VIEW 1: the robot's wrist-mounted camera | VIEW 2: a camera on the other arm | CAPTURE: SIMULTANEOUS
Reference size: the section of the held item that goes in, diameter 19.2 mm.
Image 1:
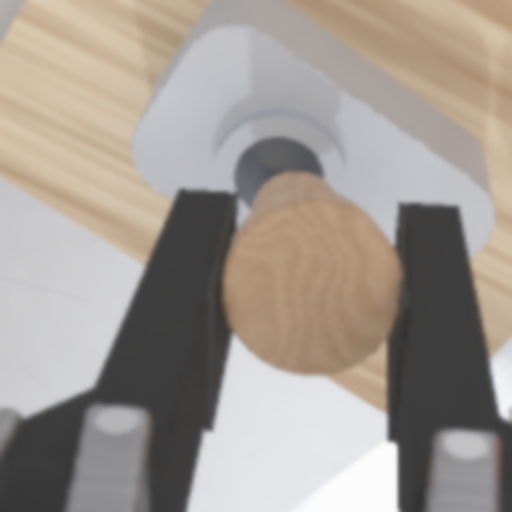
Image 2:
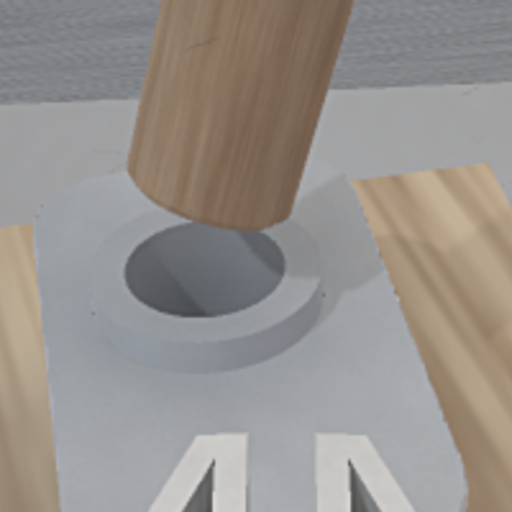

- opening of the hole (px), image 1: (279, 179)
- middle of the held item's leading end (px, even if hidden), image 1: (296, 216)
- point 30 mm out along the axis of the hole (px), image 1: (267, 243)
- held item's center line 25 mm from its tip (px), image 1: (299, 230)
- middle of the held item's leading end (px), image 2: (207, 195)
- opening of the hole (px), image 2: (204, 267)
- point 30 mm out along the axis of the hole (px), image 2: (182, 28)
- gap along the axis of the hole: 13.2 mm
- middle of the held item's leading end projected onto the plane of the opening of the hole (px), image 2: (216, 291)
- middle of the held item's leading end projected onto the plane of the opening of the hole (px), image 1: (300, 189)
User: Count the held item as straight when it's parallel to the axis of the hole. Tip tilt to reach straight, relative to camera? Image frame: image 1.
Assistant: 21° toward the camera.
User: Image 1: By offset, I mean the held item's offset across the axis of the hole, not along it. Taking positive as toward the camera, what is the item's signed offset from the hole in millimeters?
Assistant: -1.8 mm
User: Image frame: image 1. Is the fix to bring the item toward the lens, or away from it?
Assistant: Toward the lens, 1.8 mm.
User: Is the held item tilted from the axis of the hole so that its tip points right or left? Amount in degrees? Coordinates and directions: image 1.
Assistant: 2 degrees left
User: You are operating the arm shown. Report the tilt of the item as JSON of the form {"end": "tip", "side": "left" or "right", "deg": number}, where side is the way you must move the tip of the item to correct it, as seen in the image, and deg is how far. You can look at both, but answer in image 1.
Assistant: {"end": "tip", "side": "right", "deg": 2}
